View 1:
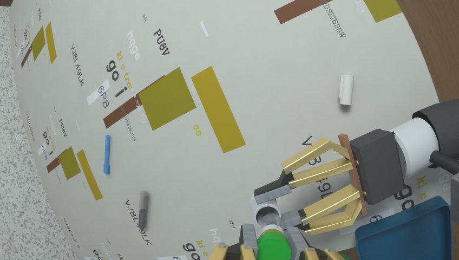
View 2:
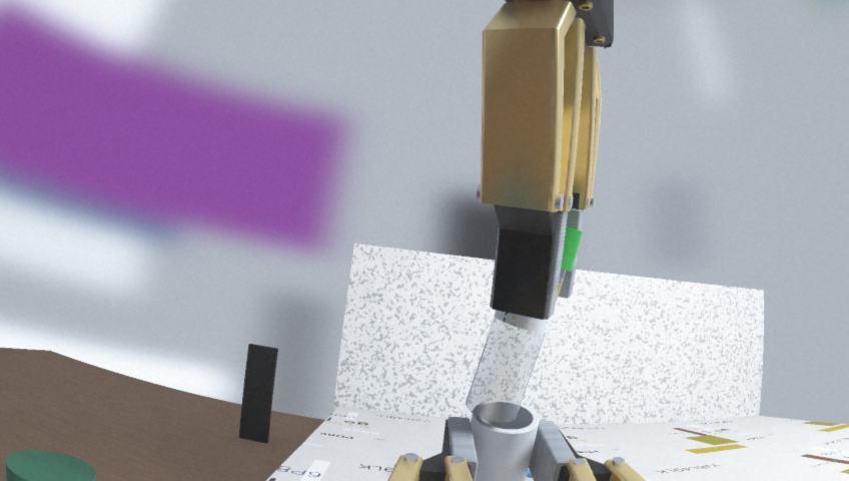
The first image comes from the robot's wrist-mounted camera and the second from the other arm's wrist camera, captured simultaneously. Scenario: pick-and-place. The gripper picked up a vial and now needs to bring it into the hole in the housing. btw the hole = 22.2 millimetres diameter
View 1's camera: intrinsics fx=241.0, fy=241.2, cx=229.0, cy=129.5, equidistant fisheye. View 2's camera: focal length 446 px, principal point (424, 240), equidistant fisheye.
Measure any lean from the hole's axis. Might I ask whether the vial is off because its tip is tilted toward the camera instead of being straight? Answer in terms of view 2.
Yes
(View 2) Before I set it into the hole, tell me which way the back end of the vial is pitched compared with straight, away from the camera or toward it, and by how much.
Away from the camera by 6°
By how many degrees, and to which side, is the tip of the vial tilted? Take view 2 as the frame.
10° to the left
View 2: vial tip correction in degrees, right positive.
10
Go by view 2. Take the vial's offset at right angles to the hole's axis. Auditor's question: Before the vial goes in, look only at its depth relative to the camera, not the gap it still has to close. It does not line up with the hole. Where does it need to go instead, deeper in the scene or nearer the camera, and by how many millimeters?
Deeper in the scene, 2.8 mm
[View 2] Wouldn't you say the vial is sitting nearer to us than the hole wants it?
Yes
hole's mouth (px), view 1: (267, 217)
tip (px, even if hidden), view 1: (271, 223)
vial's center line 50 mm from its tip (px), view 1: (272, 241)
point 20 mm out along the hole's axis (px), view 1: (270, 226)
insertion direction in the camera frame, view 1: [0.02, -0.06, 1.00]
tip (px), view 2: (489, 411)
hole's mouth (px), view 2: (505, 415)
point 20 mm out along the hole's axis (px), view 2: (513, 369)
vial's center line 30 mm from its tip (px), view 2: (514, 340)
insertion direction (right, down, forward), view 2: [-0.09, 0.99, 0.14]
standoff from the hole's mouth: 2.0 mm
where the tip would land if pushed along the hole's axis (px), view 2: (489, 416)
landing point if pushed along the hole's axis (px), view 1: (271, 222)
